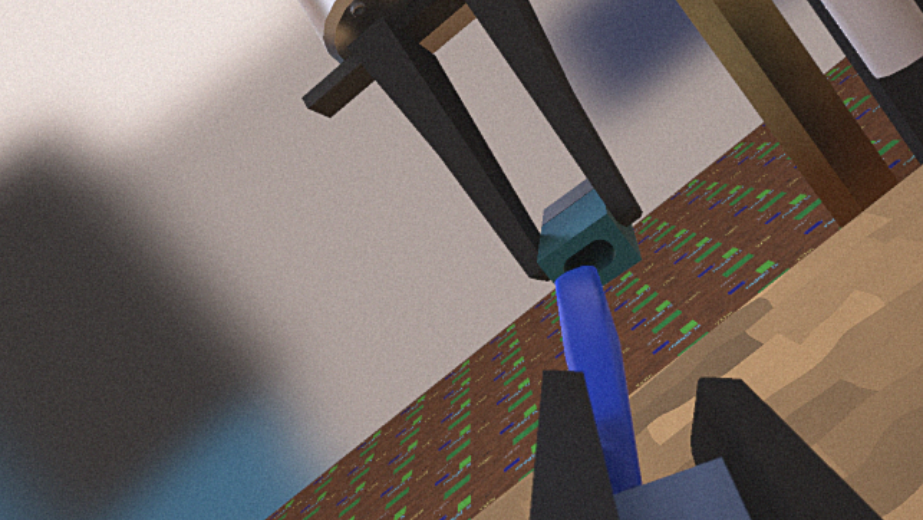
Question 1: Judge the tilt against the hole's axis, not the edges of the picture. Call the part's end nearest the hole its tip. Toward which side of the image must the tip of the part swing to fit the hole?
Right

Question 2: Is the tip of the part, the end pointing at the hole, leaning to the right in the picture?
No

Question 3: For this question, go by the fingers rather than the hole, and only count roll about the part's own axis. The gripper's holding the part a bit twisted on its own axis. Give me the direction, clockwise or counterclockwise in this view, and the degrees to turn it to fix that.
Clockwise, 25°

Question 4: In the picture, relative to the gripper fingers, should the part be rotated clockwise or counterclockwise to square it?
It should be rotated clockwise.

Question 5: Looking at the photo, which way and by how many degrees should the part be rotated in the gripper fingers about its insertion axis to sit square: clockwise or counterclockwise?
clockwise, 25°

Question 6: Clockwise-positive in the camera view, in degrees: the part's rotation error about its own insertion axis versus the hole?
15°

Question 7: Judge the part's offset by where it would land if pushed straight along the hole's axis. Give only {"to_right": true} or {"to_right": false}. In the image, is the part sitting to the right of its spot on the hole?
{"to_right": false}
